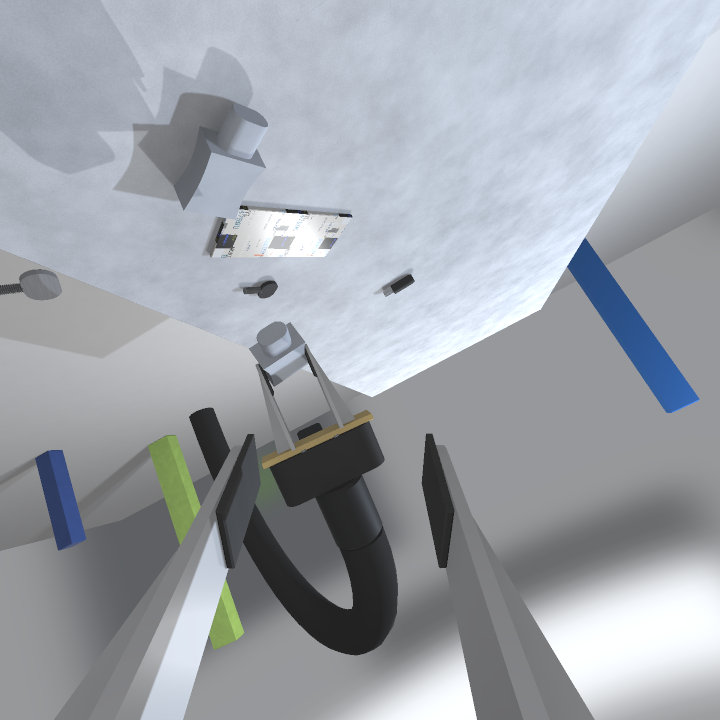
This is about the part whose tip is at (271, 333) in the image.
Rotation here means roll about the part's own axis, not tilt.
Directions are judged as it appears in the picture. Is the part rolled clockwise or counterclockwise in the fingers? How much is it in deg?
counterclockwise, 12°
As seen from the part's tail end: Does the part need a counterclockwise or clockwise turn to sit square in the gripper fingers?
counterclockwise
